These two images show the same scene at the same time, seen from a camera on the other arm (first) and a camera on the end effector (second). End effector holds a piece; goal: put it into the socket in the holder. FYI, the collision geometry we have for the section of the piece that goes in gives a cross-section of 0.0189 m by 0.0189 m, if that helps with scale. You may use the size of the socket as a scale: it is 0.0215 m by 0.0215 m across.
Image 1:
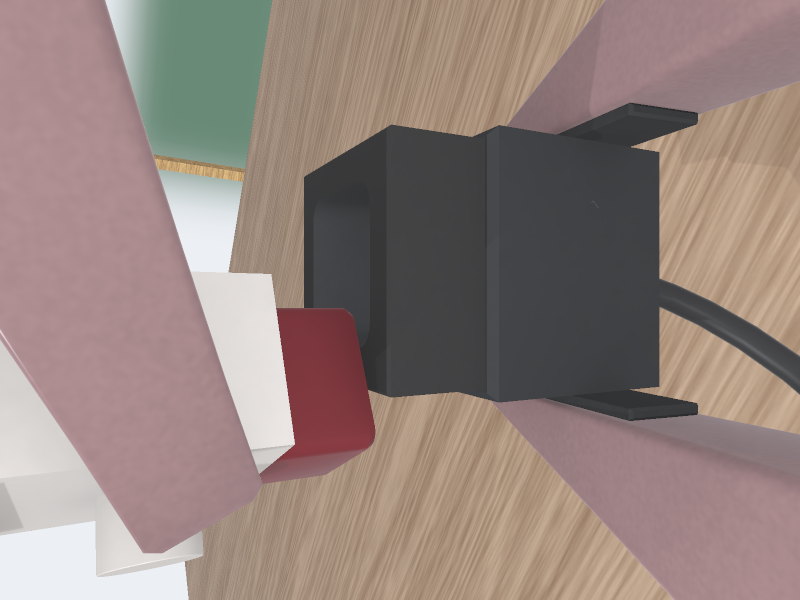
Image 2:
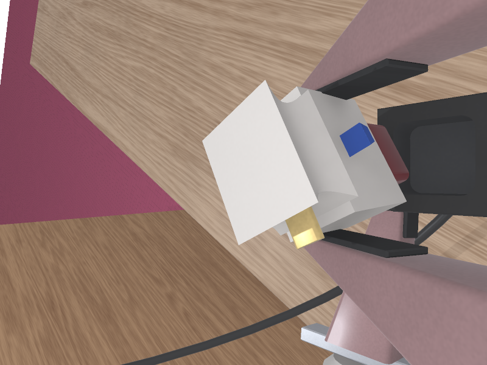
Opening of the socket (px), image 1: [338, 267]
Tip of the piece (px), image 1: [338, 393]
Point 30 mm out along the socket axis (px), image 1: [98, 261]
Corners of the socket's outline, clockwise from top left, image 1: [313, 202], [369, 176], [369, 349], [313, 339]
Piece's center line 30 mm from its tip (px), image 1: [93, 411]
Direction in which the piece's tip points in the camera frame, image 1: [0.87, 0.01, 0.49]
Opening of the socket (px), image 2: [431, 157]
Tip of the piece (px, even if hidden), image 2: [371, 164]
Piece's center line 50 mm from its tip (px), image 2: [264, 166]
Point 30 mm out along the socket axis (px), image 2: [382, 151]
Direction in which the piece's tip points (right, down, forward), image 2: [0.72, -0.04, 0.69]
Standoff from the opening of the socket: 0.0005 m
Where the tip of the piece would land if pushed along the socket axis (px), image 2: [372, 164]
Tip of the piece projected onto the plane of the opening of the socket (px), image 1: [342, 393]
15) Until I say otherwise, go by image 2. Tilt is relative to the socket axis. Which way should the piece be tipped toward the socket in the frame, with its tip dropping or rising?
dropping
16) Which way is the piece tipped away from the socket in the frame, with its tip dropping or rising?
rising
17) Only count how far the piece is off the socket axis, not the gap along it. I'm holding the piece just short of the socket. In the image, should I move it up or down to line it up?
up
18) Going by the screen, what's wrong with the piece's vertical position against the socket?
It's low
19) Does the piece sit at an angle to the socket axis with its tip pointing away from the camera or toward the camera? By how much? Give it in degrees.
Away, 1 degree
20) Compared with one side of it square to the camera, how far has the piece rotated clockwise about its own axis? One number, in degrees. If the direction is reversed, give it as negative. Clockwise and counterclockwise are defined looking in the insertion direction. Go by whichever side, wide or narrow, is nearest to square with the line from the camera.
-27
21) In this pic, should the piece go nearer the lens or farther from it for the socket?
Nearer
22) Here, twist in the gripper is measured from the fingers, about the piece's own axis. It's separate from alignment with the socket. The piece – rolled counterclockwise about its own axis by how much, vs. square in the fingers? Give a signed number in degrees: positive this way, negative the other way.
26
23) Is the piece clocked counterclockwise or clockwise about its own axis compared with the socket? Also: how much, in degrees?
Counterclockwise, 26 degrees
